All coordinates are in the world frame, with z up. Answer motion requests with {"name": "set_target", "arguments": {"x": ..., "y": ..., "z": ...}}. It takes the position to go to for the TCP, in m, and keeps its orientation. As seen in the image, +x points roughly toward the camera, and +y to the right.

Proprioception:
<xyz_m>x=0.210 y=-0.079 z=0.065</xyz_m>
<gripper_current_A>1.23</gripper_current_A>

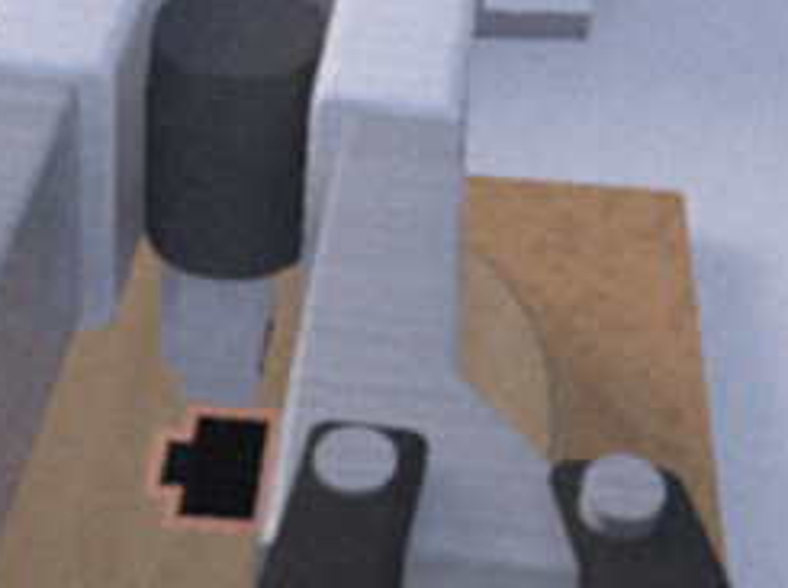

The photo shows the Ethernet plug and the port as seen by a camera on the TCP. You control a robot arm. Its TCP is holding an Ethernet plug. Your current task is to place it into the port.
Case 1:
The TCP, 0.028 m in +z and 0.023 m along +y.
{"name": "set_target", "arguments": {"x": 0.210, "y": -0.056, "z": 0.093}}

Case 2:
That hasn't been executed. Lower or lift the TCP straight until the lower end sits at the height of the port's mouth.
{"name": "set_target", "arguments": {"x": 0.210, "y": -0.079, "z": 0.050}}
